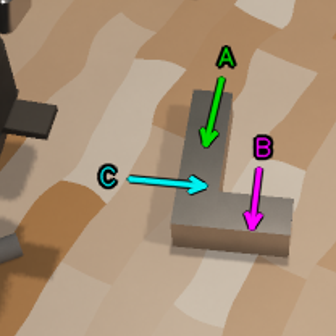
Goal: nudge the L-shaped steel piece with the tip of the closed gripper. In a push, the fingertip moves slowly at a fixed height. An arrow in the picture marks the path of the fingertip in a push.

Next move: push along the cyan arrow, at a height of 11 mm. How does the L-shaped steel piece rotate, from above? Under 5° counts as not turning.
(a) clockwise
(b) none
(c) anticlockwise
b
